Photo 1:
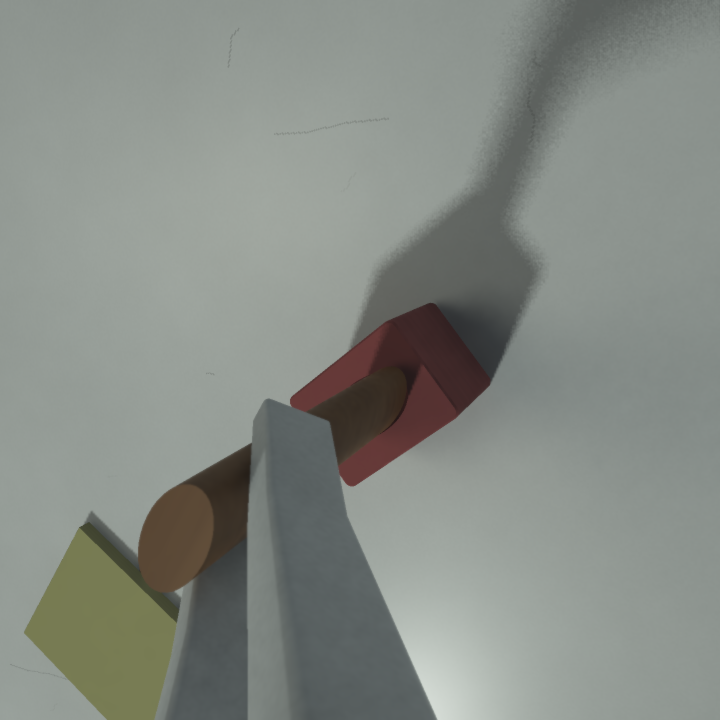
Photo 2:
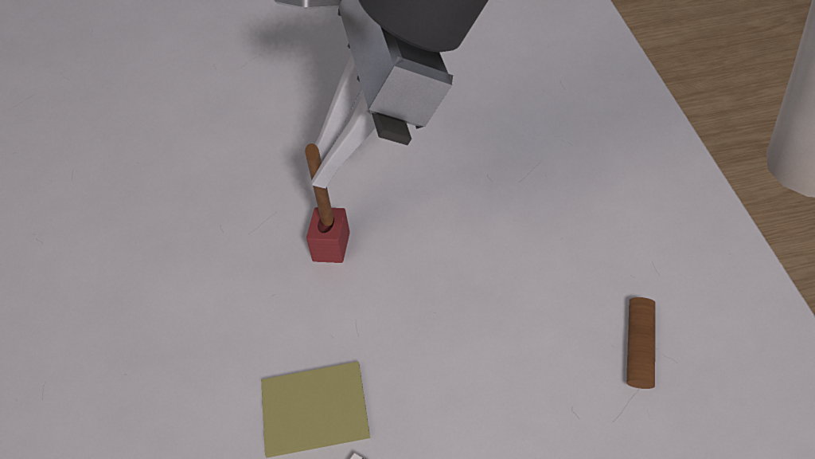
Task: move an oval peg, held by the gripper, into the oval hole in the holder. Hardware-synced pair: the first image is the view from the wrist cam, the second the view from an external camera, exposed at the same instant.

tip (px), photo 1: (378, 402)
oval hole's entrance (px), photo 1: (369, 407)
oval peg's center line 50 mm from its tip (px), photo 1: (239, 496)
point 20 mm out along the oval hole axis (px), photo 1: (324, 436)
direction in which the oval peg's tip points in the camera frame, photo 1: [0.41, -0.21, 0.89]
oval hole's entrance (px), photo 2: (325, 223)
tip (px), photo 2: (326, 217)
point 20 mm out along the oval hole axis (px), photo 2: (321, 203)
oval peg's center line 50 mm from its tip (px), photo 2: (315, 167)
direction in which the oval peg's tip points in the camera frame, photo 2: [0.08, 0.67, 0.74]
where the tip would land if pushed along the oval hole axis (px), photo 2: (327, 219)
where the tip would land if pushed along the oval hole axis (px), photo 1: (382, 399)

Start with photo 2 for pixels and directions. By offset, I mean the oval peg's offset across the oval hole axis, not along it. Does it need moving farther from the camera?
No.

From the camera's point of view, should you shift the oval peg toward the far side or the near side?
The near side

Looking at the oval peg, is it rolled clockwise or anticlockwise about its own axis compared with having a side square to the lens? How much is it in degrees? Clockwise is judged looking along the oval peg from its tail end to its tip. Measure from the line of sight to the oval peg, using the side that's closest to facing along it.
clockwise, 1 deg

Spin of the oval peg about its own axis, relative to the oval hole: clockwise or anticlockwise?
anticlockwise

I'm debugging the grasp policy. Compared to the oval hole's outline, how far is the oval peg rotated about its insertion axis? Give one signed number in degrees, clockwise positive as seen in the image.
-19°
